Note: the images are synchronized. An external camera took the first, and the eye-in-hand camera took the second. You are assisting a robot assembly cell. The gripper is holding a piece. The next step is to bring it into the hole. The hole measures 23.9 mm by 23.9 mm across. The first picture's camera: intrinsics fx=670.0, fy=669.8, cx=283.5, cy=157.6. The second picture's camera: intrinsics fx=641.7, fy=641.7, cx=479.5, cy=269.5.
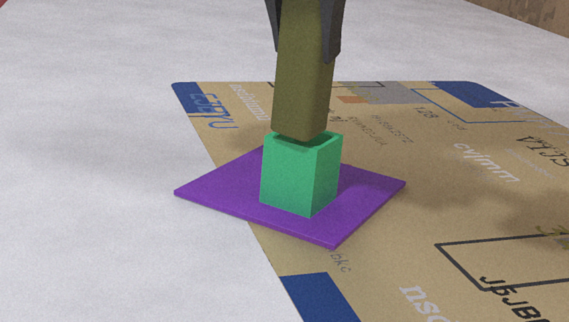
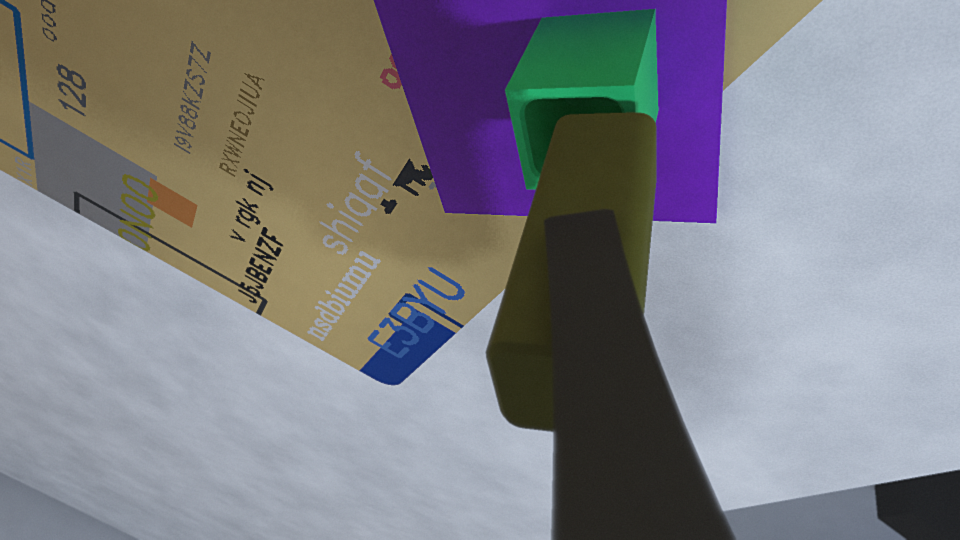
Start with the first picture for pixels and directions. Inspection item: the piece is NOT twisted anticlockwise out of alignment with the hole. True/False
True
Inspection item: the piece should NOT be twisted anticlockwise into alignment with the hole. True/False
False
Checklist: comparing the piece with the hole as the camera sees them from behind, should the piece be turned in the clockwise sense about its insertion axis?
No
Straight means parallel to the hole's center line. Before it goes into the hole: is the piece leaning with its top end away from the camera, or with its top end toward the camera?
toward
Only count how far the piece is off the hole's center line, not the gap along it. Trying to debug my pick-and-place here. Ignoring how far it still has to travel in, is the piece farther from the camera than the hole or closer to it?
Closer
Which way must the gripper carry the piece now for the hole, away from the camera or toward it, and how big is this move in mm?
Away from the camera, 8.1 mm.
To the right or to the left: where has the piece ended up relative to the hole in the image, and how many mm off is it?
To the left, 3.5 mm
